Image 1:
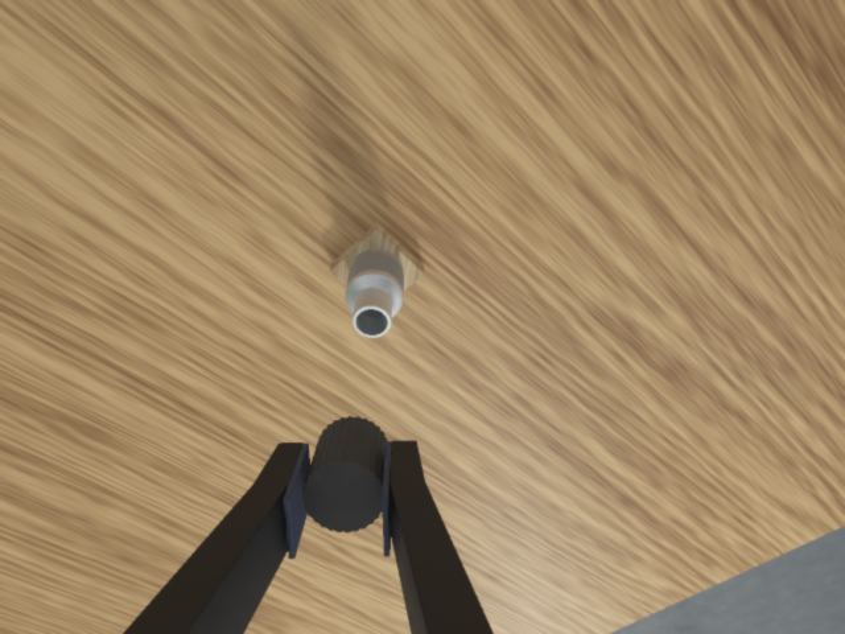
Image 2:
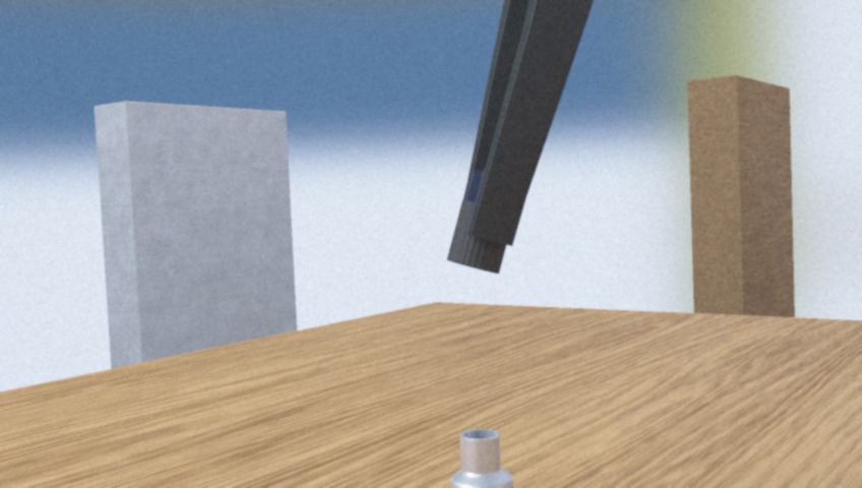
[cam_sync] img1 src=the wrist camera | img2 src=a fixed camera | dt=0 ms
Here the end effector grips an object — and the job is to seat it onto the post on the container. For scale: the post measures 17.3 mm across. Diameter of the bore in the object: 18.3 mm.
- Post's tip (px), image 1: (371, 322)
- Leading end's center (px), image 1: (353, 448)
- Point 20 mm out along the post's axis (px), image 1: (368, 350)
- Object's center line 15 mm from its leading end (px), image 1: (348, 474)
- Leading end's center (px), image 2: (472, 267)
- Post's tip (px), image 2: (479, 434)
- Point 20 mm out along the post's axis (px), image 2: (478, 389)
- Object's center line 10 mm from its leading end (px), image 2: (478, 244)
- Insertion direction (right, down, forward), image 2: [0.04, 1.00, 0.05]
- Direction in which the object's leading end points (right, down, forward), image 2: [-0.25, 0.97, 0.02]
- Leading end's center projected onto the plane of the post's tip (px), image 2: (479, 433)
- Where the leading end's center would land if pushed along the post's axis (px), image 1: (367, 322)
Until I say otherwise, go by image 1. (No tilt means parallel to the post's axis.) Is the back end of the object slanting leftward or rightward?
It slants leftward.
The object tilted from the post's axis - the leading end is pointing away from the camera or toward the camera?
Away
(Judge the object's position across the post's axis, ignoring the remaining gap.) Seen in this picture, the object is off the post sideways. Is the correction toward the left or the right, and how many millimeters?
Toward the right, 1.8 mm
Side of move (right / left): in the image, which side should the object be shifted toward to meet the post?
Right
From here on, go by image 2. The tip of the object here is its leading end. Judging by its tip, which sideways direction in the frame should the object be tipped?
Right
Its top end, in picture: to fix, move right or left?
left
